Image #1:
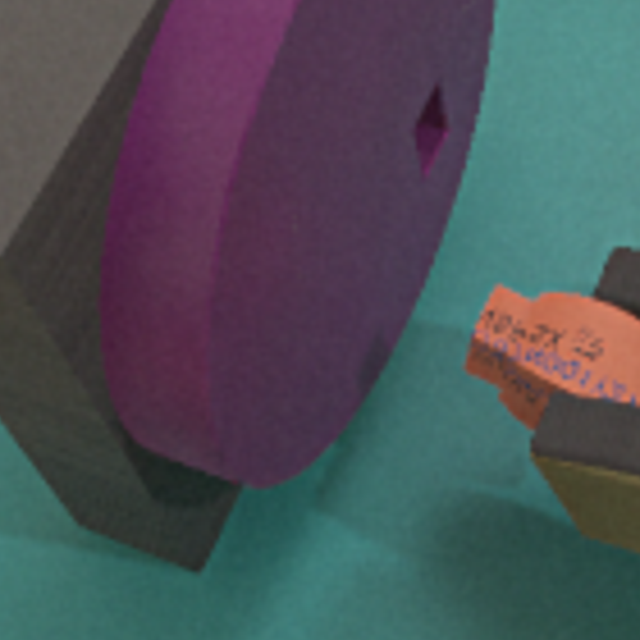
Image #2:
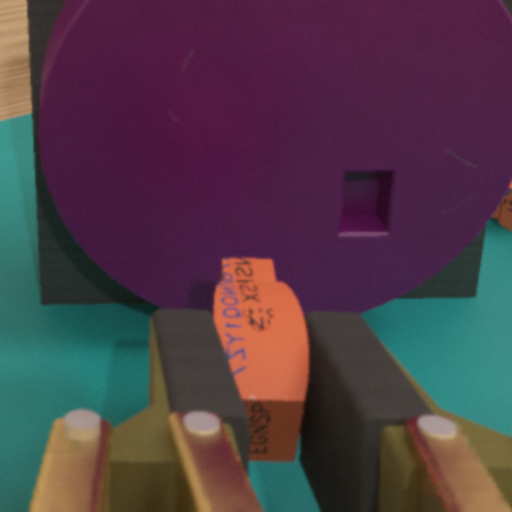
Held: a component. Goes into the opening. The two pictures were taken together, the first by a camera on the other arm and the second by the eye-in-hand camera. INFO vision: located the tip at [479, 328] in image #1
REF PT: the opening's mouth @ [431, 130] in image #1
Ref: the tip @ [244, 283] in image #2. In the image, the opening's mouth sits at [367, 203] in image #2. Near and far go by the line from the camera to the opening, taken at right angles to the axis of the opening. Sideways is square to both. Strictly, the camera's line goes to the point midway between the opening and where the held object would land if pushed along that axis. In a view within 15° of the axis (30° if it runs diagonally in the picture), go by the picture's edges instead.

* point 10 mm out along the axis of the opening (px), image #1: [490, 147]
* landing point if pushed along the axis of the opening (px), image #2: [228, 218]
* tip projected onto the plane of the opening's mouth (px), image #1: [361, 288]
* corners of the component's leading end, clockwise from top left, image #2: [222, 258], [270, 259], [265, 307], [219, 306]
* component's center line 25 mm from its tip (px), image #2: [261, 410]
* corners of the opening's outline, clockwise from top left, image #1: [438, 79], [448, 130], [425, 178], [414, 129]
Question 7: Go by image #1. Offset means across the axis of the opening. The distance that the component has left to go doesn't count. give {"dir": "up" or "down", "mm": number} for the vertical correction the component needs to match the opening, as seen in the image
{"dir": "up", "mm": 26.9}
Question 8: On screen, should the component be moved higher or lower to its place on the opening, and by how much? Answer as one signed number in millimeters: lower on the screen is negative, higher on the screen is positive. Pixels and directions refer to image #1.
+26.9 mm
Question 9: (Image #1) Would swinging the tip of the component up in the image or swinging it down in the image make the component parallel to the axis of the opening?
down
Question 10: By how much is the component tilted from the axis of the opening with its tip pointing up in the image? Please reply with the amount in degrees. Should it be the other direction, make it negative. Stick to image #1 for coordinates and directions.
7
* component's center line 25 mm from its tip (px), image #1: [633, 400]
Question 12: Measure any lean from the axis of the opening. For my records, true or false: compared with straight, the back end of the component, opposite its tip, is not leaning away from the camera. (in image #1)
False
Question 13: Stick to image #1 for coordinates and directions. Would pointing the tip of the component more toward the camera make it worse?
Yes
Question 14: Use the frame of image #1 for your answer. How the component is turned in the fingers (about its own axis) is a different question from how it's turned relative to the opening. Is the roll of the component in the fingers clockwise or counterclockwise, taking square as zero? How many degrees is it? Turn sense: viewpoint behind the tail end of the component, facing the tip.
counterclockwise, 3 degrees
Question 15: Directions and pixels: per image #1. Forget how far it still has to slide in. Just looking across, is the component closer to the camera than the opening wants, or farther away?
closer
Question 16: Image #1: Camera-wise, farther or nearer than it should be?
Nearer
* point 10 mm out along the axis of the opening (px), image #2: [382, 234]
